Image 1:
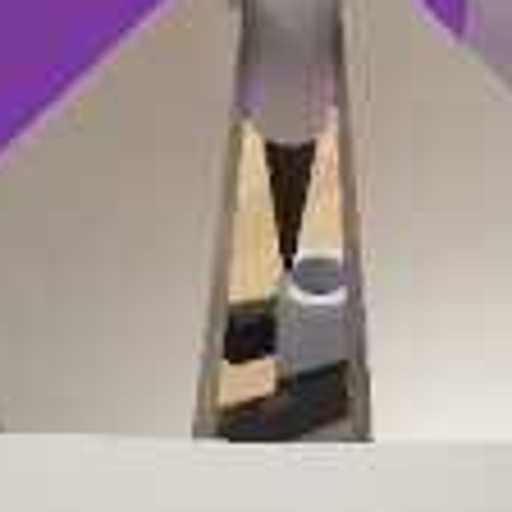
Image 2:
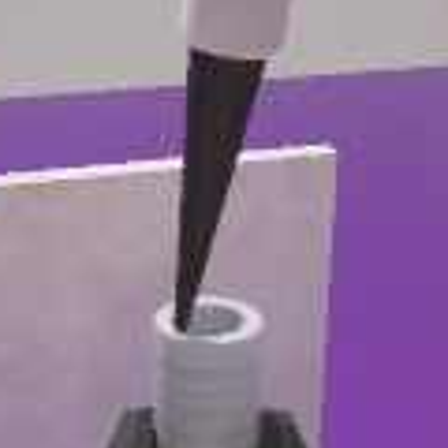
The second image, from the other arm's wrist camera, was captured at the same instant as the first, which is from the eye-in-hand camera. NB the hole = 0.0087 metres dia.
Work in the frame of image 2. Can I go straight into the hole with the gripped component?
Not yet. Swing the gripped component's tail end 9° left and 5° away from the camera, pivoting on its tip. Shift the gripped component 3.3 mm right and 3.6 mm away from the camera. Then slide it straight in.
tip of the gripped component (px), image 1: [287, 267]
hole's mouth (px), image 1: [319, 275]
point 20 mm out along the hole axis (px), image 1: [323, 176]
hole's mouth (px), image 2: [208, 319]
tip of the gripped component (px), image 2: [180, 328]
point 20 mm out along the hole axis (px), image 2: [210, 157]
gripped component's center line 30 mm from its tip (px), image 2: [223, 79]
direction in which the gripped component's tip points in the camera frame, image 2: [-0.15, 0.90, 0.41]
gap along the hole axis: 0.5 mm
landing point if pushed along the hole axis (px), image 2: [180, 332]
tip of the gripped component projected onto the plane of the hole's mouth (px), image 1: [287, 270]
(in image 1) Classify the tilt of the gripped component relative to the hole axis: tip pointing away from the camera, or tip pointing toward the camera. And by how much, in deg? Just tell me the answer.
away, 10°
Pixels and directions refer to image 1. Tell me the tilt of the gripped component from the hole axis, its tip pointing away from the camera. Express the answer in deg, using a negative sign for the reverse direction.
+10
